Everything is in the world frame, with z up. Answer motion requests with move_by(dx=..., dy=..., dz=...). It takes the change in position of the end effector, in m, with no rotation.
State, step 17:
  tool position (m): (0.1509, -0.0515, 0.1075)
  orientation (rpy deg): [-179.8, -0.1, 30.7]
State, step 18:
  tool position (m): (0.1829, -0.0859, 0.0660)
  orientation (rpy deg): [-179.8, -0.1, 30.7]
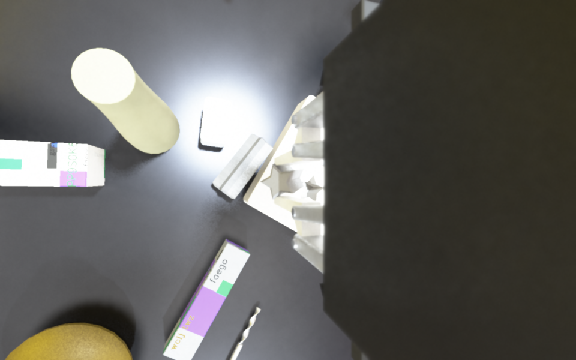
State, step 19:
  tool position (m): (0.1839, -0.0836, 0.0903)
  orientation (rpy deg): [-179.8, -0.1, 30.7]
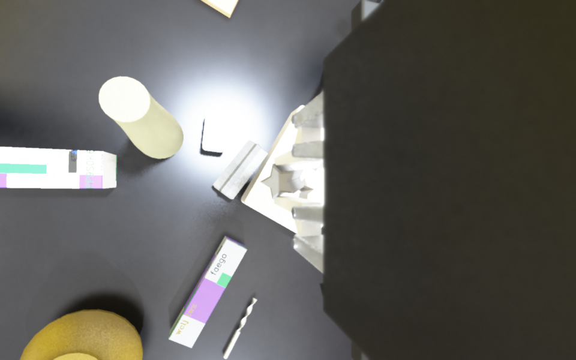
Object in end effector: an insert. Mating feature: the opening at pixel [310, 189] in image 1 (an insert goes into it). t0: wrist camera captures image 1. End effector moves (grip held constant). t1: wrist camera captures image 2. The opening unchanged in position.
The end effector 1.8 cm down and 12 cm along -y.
move_by(dx=0.0000, dy=-0.1200, dz=-0.0180)
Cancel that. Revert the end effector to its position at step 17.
move_by(dx=-0.0330, dy=0.0321, dz=0.0172)
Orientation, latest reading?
[-179.8, -0.1, 30.7]
